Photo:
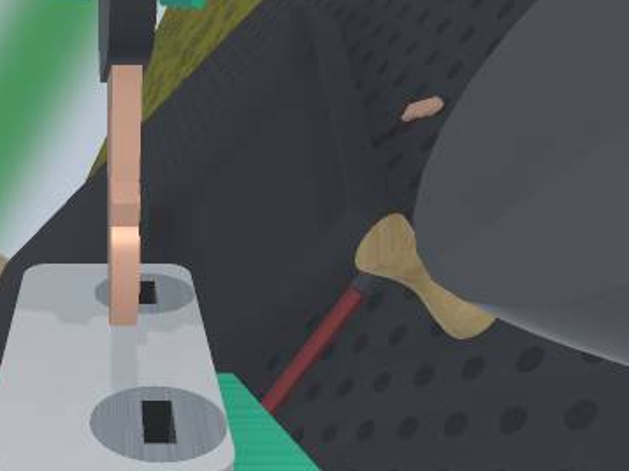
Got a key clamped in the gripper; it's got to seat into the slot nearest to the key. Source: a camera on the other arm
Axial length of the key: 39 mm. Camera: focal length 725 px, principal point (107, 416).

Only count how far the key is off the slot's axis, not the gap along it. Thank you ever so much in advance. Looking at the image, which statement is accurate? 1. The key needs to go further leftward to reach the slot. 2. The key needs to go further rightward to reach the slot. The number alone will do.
2
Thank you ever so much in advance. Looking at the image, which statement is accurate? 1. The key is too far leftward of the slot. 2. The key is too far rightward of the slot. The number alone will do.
1
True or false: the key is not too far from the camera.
False
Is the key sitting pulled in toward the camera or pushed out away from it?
Pushed out away from the camera, 2.5 mm.
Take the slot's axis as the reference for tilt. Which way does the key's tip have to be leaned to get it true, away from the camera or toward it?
Away
